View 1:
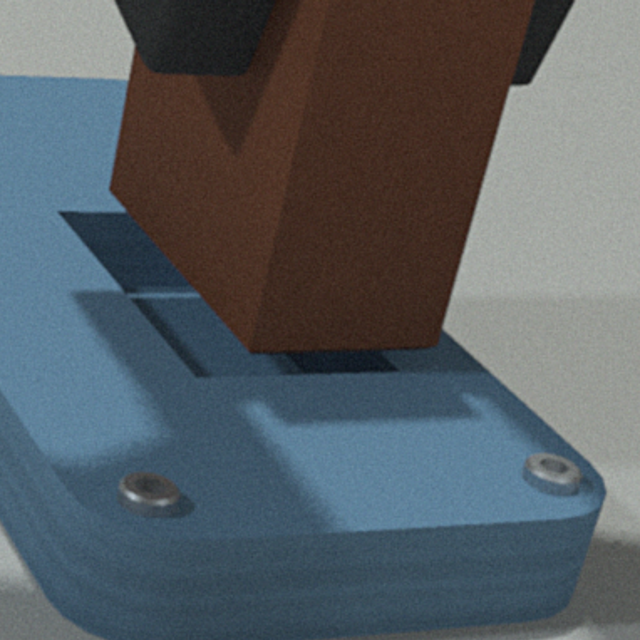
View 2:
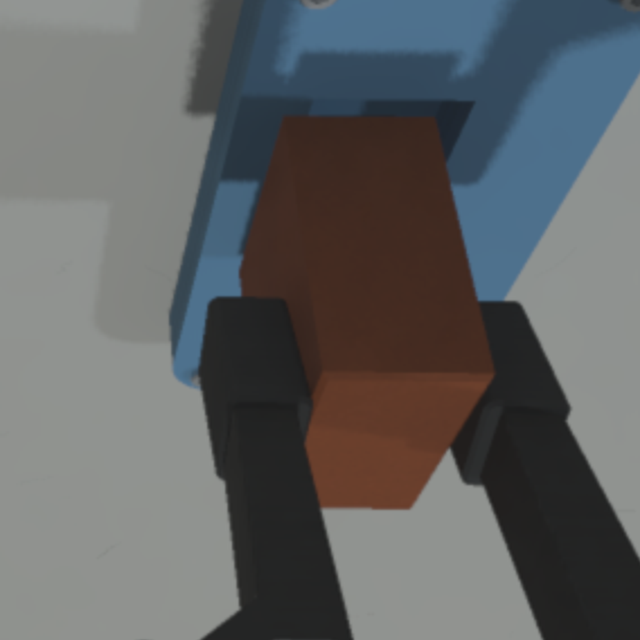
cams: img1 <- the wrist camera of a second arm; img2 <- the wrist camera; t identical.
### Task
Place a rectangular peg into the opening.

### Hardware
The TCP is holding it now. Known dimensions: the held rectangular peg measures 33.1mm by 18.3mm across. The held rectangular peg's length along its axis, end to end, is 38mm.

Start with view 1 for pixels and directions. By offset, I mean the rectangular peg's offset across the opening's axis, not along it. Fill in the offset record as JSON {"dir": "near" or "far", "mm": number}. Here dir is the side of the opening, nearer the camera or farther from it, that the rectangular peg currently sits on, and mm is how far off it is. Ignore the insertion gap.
{"dir": "far", "mm": 2.4}
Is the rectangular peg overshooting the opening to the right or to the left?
right
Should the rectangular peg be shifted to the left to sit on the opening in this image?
Yes
